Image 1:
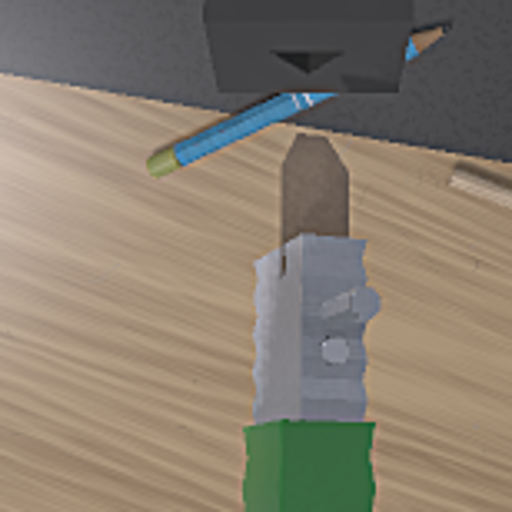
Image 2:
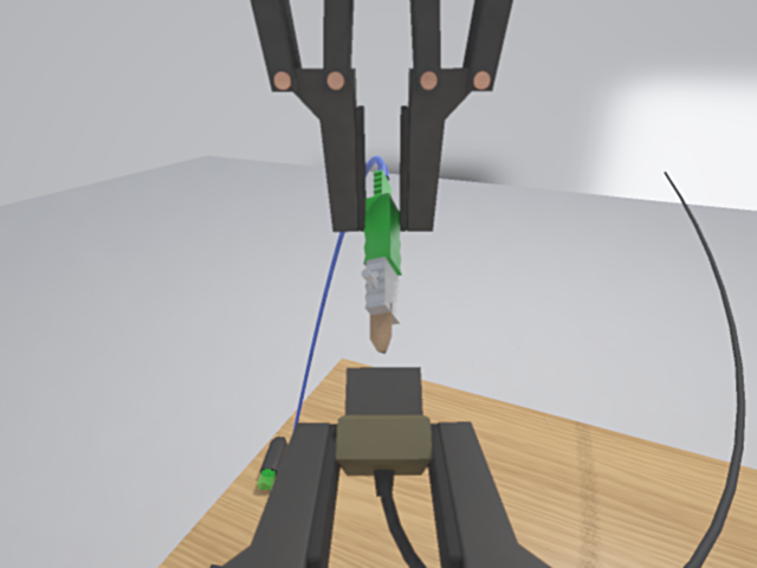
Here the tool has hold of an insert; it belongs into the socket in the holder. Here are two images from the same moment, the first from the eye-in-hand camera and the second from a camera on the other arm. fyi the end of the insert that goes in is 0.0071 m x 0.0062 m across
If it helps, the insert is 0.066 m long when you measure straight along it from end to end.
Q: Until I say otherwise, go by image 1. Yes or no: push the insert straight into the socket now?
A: No. Twist the insert 20° counterclockwise, as seen from its tail end. Then push it straight in.
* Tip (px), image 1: [308, 136]
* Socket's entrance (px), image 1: [308, 60]
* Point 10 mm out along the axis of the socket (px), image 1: [307, 155]
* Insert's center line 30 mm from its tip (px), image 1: [307, 443]
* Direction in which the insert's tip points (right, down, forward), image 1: [0.01, -0.97, 0.24]
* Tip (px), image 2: [383, 352]
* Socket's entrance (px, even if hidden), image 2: [383, 379]
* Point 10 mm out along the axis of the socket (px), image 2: [383, 346]
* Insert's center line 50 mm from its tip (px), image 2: [382, 215]
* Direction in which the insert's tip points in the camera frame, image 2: [0.01, 0.87, -0.49]
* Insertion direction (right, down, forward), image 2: [0.01, 0.87, -0.49]
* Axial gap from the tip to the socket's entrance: 8.1 mm
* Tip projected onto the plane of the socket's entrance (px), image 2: [383, 379]
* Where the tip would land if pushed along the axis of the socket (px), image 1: [309, 60]
